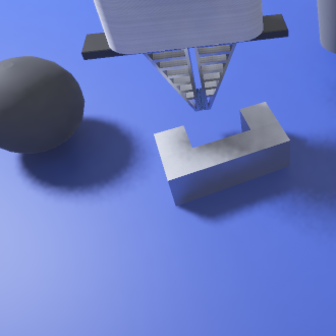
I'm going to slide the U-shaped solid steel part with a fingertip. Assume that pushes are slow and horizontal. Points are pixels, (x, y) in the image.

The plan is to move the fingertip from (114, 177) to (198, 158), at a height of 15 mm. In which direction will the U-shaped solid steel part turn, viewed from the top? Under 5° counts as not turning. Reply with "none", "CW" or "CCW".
none
